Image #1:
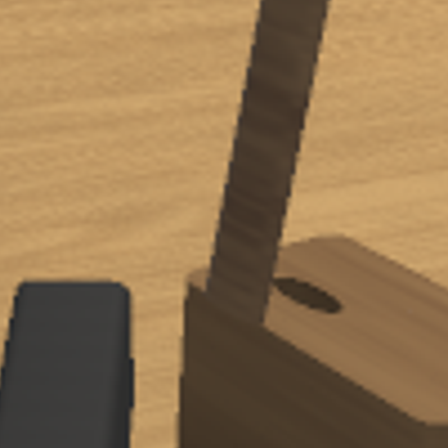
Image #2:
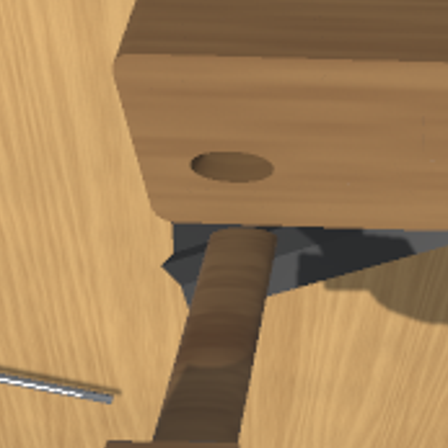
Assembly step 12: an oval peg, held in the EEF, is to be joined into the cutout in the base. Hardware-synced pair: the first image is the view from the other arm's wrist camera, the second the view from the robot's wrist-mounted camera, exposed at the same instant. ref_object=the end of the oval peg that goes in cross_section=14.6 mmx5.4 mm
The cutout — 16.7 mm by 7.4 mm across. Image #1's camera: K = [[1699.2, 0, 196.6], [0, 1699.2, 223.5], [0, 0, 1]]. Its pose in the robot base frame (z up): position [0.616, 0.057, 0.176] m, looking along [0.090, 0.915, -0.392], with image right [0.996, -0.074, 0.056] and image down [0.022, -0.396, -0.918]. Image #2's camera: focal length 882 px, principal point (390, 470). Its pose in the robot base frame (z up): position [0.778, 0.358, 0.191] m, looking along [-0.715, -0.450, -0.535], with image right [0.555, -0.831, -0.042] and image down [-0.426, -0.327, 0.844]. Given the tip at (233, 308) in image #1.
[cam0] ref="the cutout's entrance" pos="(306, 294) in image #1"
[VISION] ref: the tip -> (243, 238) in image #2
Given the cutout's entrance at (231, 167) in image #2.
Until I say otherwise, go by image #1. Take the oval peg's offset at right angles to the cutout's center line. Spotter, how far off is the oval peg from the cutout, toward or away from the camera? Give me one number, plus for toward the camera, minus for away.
+11.6 mm
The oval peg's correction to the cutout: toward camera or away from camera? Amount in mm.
Away from camera, 11.6 mm.
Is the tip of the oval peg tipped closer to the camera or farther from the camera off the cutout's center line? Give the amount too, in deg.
Closer, 5°
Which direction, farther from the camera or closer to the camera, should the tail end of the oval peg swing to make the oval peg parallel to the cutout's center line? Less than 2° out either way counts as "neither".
Closer
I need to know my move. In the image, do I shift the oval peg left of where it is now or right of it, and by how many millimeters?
Right of it, 12.4 mm
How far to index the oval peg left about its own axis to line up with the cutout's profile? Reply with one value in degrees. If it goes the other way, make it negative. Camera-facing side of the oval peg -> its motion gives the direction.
1
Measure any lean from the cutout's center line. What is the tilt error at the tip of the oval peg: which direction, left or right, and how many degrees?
Left, 7°
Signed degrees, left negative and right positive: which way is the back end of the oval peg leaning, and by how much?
+7°
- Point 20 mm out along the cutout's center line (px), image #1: (316, 189)
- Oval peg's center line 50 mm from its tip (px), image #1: (290, 22)
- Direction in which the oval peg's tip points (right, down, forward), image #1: [-0.18, 0.93, 0.31]
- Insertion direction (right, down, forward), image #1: [-0.06, 0.92, 0.39]
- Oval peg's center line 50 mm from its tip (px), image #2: (204, 403)
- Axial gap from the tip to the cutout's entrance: 1.8 mm
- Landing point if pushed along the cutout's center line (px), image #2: (245, 232)
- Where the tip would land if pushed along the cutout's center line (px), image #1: (233, 317)
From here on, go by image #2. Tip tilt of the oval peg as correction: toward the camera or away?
As correction, the tip should be tilted 8° toward the camera.
